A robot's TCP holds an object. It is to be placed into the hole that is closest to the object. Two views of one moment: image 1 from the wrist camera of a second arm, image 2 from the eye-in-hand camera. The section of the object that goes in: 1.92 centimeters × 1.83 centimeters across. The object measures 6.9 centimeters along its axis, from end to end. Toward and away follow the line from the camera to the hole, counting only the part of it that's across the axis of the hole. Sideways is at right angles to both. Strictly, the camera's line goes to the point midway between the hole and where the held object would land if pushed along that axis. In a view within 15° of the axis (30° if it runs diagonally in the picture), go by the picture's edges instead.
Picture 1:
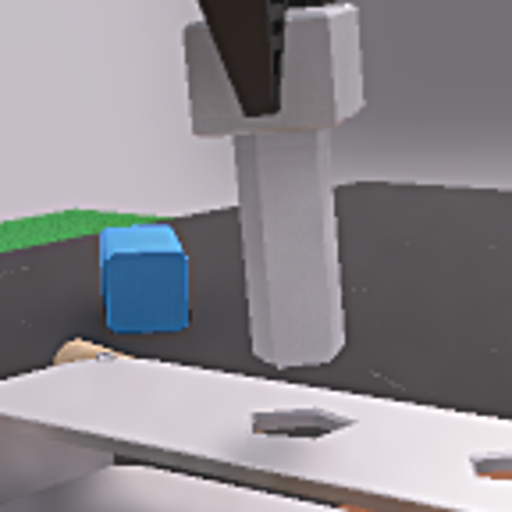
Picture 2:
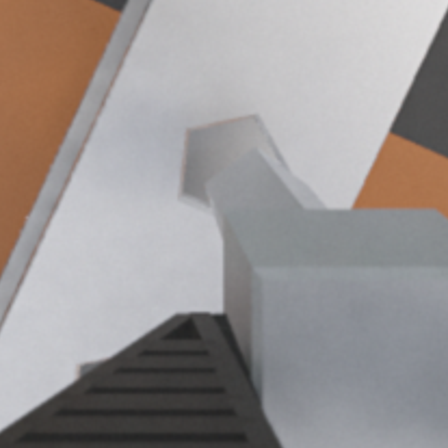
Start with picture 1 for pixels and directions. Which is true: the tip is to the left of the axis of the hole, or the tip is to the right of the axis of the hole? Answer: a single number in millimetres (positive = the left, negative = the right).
-1
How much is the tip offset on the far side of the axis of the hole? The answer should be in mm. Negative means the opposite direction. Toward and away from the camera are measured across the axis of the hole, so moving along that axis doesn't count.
+1
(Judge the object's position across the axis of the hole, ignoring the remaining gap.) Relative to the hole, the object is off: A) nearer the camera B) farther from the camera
B
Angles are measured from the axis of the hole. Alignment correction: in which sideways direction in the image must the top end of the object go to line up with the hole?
Right
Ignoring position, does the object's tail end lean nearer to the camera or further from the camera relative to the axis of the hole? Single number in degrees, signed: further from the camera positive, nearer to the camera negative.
-1
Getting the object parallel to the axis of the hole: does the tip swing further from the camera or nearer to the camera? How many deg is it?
1° nearer
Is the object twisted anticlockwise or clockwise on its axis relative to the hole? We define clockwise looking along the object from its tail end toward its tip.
Anticlockwise
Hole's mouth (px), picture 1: (297, 422)
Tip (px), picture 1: (300, 357)
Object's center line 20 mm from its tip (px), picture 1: (292, 261)
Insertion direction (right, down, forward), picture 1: [0.03, 0.96, 0.27]
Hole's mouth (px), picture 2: (231, 169)
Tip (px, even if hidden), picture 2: (254, 198)
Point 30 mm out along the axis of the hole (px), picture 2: (268, 231)
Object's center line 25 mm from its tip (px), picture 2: (286, 248)
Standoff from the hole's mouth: 14 mm
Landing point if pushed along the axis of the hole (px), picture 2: (238, 172)
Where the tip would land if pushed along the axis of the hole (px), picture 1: (301, 421)
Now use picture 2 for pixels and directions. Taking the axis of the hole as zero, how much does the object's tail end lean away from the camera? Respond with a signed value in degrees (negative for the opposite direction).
-4
